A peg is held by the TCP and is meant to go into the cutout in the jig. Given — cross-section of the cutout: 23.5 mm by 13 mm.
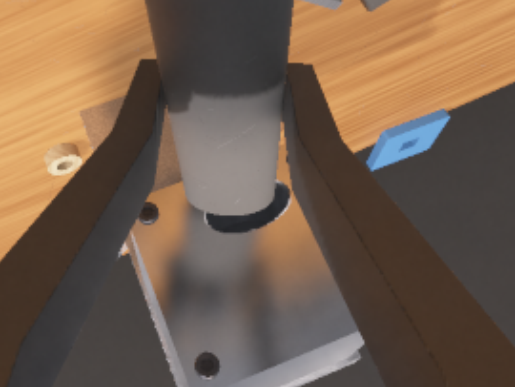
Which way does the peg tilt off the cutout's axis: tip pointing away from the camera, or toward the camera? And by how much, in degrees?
away, 1°
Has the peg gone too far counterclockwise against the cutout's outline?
No
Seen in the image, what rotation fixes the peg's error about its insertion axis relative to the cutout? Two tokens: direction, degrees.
anticlockwise 25
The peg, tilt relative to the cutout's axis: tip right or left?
right
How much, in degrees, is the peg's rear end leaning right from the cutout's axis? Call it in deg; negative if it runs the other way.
-4
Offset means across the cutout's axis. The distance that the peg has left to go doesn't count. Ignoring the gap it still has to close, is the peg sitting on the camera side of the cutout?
No
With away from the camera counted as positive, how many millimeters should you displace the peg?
-1.3 mm
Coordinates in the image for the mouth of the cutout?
(248,205)
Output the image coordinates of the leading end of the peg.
(229,193)
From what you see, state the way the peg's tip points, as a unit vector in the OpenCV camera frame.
[0.12, 0.52, 0.85]
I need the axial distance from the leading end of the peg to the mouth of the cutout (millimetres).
2.5 mm
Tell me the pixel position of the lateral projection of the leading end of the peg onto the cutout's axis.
(248,201)
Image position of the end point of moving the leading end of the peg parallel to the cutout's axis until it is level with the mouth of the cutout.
(229,197)
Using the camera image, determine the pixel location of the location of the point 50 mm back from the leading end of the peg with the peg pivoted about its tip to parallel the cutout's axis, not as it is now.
(240,89)
